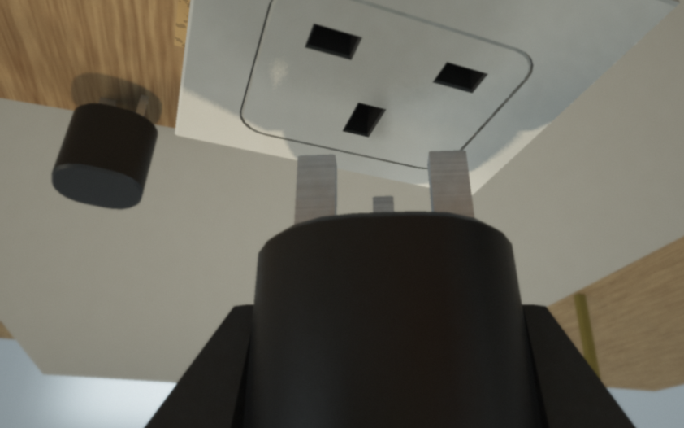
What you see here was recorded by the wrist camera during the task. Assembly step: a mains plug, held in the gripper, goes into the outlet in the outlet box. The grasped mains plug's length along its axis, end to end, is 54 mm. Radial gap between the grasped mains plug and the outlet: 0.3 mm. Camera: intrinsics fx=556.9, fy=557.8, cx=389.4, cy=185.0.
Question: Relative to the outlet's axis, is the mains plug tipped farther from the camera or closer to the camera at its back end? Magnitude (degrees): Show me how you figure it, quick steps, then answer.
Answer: If it were straight, the mains plug would be seen about 60° from end-on
It's seen about 60° from end-on
Its back end leans 60 - 60 = 0°
Answer: 0°
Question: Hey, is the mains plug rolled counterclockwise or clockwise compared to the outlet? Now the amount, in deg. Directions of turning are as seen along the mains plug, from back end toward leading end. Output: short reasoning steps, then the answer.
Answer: Across its leading end, its midline runs from (306, 188) to (458, 182)
Matched to the outlet, that would run from (308, 173) to (450, 196)
So it's rolled about 22° counterclockwise
Answer: 22° counterclockwise
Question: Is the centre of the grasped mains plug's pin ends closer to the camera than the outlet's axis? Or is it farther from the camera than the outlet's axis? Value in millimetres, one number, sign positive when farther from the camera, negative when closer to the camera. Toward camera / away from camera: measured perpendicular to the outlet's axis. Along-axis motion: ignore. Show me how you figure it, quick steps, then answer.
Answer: Leading end at (382, 185), outlet at (378, 96)
Gap along the axis ≈ 9.9 mm
Pushed straight in, it lands at (383, 141)
Its miss has a component of 45.1 px farther from the camera
Scale that way ≈ 3.28 px/mm
Offset = 45.1 / 3.28 = 13.8 mm
Answer: +13.8
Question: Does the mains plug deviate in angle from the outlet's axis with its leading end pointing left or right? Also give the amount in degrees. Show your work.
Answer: Leading end at (382, 185)
30 mm back along its center line: (388, 348)
If it were straight, that would be at (381, 348)
The difference has a component of 7.4 px right
At about 6.28 px/mm, that's 7.4 / 6.28 = 1.2 mm
Its back end leans asin(1.2 / 30) = 2° that way, so its leading end points left
Answer: 2° left
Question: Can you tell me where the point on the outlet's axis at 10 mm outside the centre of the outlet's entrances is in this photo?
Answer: (377, 143)
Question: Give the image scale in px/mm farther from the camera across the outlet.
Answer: 3.7
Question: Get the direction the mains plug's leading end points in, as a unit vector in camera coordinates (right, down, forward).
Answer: [-0.04, -0.86, 0.50]
